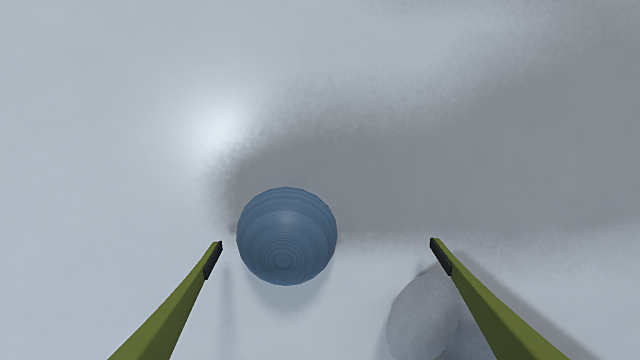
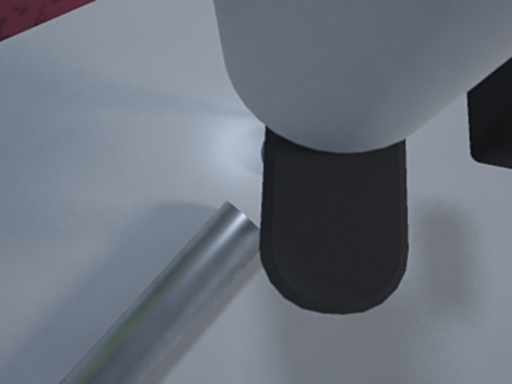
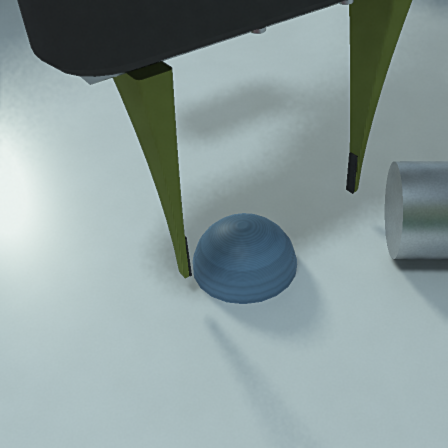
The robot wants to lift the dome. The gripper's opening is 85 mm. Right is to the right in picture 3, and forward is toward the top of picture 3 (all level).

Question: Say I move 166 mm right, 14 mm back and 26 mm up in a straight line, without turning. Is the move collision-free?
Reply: No
